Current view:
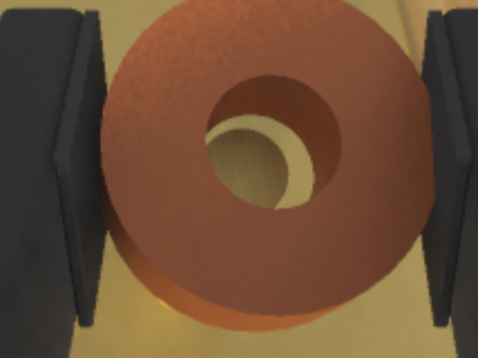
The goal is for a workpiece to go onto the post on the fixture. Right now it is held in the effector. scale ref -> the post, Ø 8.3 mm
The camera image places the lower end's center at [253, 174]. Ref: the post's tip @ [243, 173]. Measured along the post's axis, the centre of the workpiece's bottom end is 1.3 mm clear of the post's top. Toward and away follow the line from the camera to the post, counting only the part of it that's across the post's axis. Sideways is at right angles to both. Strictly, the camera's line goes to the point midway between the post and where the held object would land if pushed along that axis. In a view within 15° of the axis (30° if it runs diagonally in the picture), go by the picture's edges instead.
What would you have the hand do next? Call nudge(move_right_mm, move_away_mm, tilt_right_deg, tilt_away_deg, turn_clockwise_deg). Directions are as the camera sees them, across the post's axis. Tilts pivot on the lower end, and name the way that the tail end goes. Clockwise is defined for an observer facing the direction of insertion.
nudge(-0.8, 0.0, 0, 0, 0)

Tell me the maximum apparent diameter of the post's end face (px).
92 px

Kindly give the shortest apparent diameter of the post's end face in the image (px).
89 px

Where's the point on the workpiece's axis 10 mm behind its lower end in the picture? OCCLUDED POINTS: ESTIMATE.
[271, 145]

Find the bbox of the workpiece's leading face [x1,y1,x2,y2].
[97, 29, 401, 332]

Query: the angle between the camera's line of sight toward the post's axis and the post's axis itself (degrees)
15.8°

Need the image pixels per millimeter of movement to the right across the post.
11.2

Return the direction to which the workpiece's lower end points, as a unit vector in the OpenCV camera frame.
[-0.16, 0.33, 0.93]

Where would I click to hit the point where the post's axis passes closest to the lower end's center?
[245, 169]

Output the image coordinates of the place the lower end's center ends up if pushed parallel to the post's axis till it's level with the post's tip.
[250, 178]
